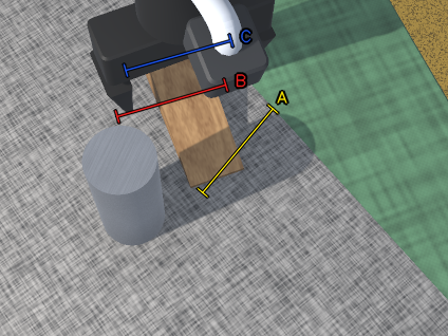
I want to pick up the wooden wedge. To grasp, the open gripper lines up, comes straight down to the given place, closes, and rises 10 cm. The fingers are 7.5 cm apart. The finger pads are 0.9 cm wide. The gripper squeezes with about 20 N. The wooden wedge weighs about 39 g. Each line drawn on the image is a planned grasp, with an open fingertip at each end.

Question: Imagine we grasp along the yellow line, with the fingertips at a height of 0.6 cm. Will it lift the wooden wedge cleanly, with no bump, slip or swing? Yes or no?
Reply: No
